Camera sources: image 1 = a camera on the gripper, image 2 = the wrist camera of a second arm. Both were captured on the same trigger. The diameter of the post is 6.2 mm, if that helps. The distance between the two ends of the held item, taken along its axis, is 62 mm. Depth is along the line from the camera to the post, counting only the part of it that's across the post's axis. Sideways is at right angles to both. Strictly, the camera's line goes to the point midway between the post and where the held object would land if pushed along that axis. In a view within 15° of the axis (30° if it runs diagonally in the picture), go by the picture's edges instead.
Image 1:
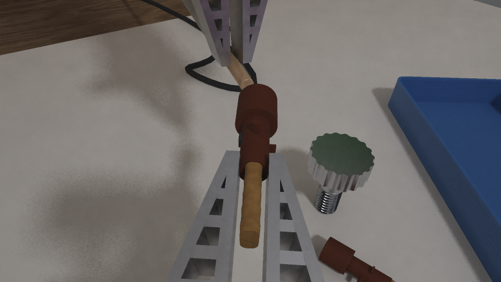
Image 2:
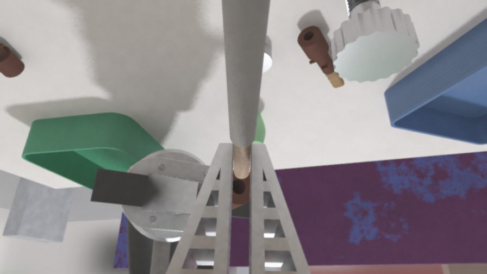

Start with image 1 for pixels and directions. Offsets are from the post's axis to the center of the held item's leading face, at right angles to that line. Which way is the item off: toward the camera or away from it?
Toward the camera, 2 mm.
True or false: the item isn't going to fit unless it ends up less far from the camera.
False
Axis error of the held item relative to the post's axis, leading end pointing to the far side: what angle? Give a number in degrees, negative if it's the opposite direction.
13
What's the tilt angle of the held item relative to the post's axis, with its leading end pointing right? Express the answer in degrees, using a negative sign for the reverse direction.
21
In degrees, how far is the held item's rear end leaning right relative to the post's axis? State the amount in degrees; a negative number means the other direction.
-21
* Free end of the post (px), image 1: (247, 85)
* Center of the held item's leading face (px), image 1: (257, 100)
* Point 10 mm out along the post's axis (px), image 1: (256, 98)
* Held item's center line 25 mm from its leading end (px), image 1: (255, 142)
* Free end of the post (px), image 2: (241, 171)
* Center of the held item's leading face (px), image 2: (238, 186)
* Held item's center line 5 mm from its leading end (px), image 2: (234, 189)
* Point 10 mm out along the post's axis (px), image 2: (241, 179)
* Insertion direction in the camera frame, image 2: [0.01, -0.42, -0.91]
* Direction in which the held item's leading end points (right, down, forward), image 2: [0.42, -0.37, -0.83]
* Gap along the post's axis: 14 mm
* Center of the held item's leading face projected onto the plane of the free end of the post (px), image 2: (238, 176)
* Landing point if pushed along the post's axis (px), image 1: (245, 81)
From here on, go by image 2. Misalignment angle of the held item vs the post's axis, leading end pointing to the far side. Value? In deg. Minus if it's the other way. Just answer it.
-1
